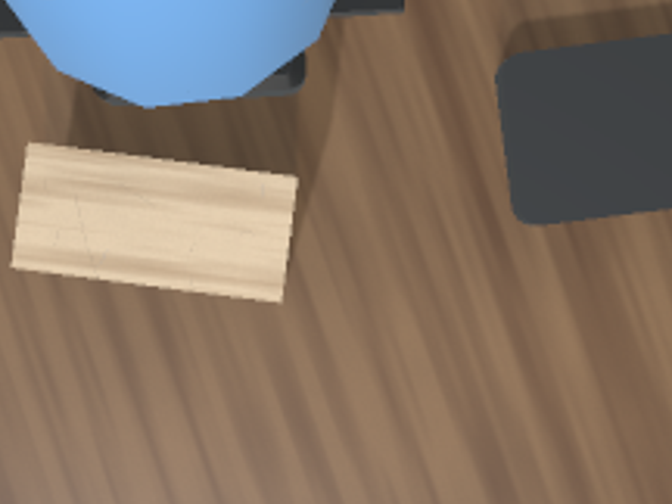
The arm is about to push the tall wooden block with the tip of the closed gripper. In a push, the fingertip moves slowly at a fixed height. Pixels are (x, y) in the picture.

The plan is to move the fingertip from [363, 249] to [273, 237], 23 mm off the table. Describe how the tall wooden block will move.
It slides along with almost no turn.
